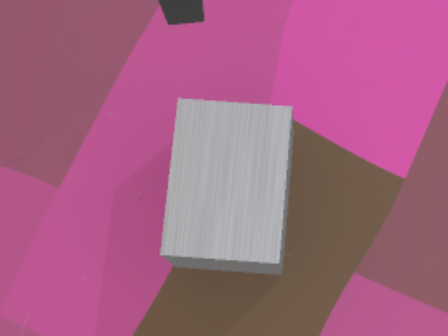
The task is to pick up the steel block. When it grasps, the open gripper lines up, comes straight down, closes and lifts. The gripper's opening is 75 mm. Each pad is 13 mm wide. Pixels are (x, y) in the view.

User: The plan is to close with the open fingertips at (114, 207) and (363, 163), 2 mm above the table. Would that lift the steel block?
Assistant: Yes.
